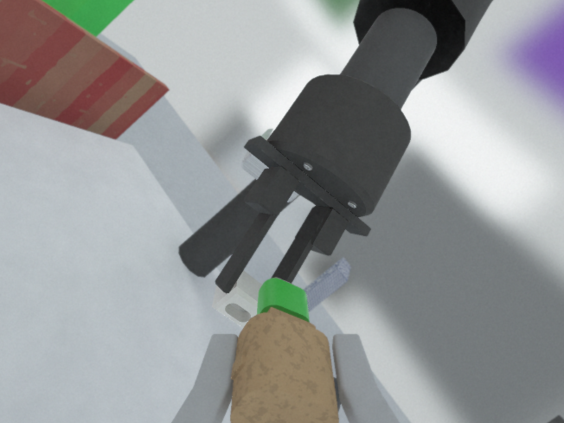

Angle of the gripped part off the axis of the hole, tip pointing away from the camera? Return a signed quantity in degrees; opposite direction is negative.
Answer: 1
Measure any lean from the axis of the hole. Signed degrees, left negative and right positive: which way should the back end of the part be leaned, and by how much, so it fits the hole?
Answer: +2°
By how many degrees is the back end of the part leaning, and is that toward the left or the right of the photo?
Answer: 2°, toward the left.
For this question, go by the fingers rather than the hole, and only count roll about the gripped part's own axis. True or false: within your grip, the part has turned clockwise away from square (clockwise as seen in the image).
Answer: True
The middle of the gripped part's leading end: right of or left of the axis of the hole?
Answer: Right
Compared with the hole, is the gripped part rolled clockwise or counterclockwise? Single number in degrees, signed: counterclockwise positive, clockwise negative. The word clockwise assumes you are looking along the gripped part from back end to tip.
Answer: 17
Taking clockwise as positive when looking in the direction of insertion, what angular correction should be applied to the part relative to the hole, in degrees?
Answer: 17°
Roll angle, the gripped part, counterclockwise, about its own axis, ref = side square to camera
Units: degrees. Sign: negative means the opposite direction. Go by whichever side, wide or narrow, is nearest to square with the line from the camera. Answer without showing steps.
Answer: -29
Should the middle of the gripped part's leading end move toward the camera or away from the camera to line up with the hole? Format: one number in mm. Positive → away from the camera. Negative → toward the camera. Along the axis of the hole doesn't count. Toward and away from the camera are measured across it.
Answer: 23
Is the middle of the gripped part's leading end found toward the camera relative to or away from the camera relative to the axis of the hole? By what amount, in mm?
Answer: Toward, 23 mm
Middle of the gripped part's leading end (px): (282, 285)
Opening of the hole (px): (238, 312)
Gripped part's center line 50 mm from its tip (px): (284, 394)
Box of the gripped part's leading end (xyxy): [269, 277, 294, 292]
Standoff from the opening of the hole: 6 mm
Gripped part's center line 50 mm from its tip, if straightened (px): (288, 396)
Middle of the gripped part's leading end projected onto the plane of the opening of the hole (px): (281, 276)
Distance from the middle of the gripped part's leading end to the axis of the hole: 30 mm
